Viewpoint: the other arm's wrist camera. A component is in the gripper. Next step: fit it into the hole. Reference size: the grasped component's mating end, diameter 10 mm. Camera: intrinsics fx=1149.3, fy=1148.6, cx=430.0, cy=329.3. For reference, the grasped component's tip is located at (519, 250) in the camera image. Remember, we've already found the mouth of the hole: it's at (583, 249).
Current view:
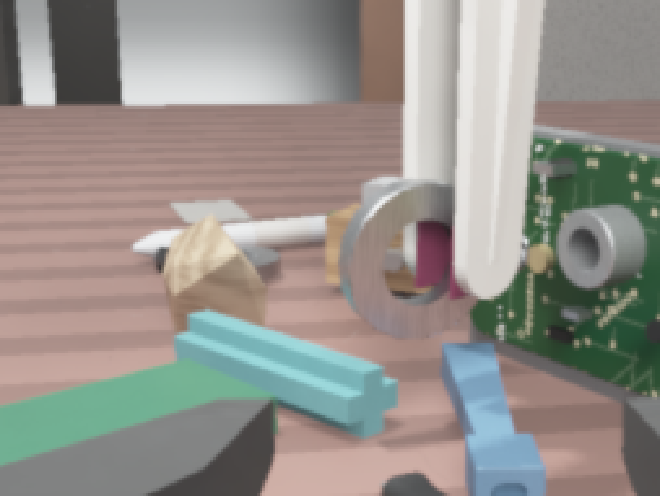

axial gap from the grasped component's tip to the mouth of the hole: 18 mm
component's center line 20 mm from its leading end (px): (445, 257)
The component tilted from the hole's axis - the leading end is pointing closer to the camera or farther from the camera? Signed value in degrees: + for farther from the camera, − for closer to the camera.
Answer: -9.3
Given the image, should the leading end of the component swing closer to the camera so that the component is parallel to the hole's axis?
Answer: no
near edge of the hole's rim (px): (599, 247)
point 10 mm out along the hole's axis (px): (554, 255)
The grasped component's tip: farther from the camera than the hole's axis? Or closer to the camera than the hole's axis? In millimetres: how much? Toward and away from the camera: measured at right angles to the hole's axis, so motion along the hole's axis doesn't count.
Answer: 3 mm farther
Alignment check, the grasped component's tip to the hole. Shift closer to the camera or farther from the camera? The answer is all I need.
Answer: closer
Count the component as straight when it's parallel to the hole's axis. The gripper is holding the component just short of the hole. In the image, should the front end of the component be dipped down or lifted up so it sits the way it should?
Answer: up
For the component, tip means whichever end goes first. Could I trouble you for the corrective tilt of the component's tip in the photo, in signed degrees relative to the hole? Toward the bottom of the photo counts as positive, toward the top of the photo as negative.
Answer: -3.8°
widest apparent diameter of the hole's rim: 45 px
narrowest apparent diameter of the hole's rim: 32 px
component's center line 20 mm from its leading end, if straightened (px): (453, 261)
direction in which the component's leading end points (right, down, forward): [0.89, -0.11, 0.45]
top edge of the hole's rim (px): (580, 227)
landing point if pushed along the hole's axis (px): (572, 240)
